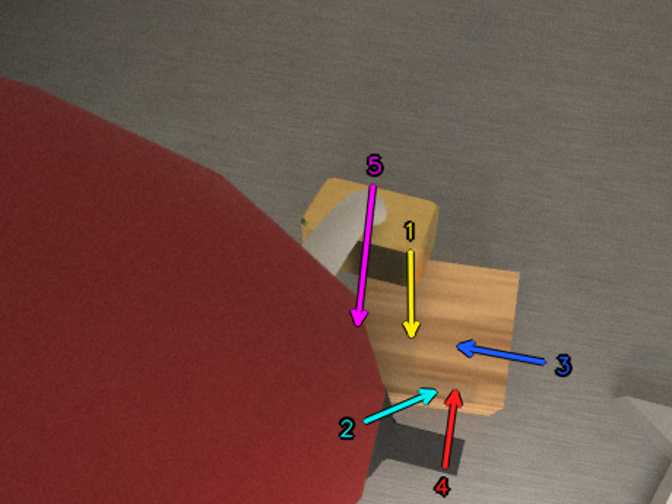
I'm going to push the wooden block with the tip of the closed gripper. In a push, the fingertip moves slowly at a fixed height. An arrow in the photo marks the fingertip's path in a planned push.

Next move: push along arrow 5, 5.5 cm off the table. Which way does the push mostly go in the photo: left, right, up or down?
down

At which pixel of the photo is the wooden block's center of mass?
[432, 342]

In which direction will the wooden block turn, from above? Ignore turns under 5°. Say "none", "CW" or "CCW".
CCW
